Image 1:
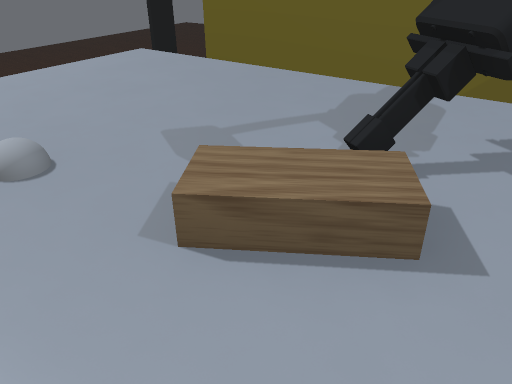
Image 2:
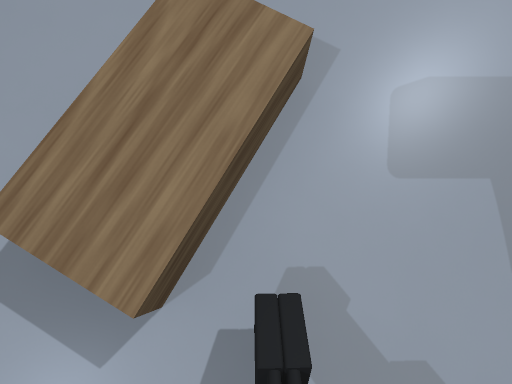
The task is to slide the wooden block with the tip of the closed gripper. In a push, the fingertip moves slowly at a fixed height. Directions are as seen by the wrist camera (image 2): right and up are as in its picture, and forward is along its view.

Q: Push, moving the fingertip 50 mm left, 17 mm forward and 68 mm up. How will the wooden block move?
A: It slides, and turns clockwise by about 20° (seen from above).

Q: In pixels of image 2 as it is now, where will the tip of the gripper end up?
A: [159, 143]
